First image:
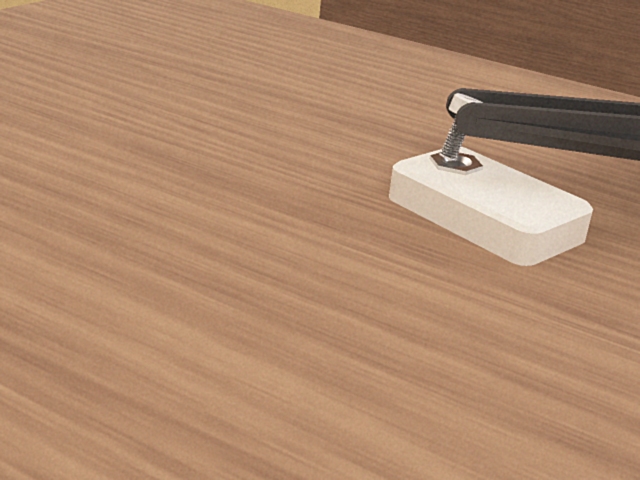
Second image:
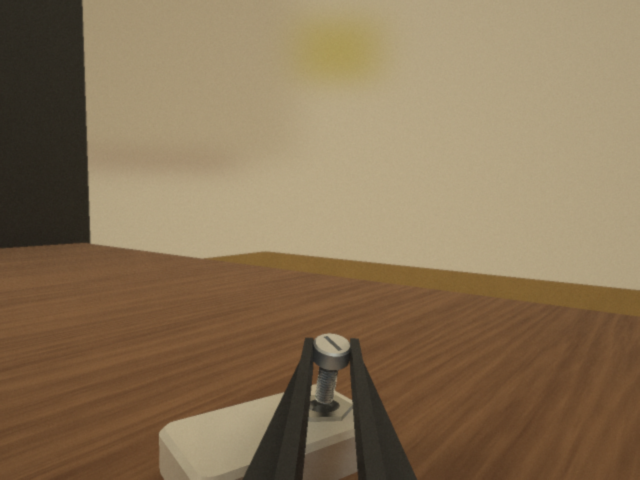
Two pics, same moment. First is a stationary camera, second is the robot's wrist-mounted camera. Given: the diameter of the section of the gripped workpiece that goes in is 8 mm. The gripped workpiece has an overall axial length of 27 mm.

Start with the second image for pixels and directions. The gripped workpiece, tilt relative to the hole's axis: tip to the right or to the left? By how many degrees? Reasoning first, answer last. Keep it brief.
Tip at (324, 398)
20 mm back along its center line: (330, 357)
If it were straight, that would be at (324, 350)
The difference has a component of 5.9 px to the right
At about 2.47 px/mm, that's 5.9 / 2.47 = 2.4 mm
Its back end leans asin(2.4 / 20) = 7° that way, so its tip points to the left
=> left, 7°
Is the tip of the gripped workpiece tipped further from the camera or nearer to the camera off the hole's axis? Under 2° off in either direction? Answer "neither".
further
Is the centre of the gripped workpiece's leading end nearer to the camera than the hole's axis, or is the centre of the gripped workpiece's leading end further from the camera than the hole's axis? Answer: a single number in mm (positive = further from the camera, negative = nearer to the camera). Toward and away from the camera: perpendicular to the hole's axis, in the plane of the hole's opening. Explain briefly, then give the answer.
The second image: tip at (324, 398), hole at (323, 405)
The first image: tip at (447, 157), hole at (456, 160)
Let g be the gap along the axis, d the offset away from the second image's camera, and s the offset to the right in the second image
s ≈ 0.2 mm
In the second image it looks 2.9 mm out along the axis: 0.91 g + 0.41 d = 2.9
In the first image it looks -4.1 mm across the axis (right is positive): -0.95 d - 0.3 s = -4.1
Solving: g = 1.3 mm, d = 4.3 mm
=> 4.3
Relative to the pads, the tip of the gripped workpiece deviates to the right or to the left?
left
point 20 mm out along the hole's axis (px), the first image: (464, 117)
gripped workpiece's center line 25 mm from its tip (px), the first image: (470, 103)
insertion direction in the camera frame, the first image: [-0.09, 0.89, 0.45]
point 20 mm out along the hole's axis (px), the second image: (324, 357)
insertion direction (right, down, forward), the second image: [-0.01, 1.00, 0.09]
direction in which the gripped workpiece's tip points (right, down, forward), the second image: [-0.13, 0.93, 0.36]
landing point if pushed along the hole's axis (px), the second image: (324, 400)
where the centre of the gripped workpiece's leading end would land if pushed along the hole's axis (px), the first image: (447, 159)
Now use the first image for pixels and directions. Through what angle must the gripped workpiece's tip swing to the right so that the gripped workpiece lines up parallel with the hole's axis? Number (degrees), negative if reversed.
13
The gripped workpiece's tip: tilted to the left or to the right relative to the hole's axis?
left
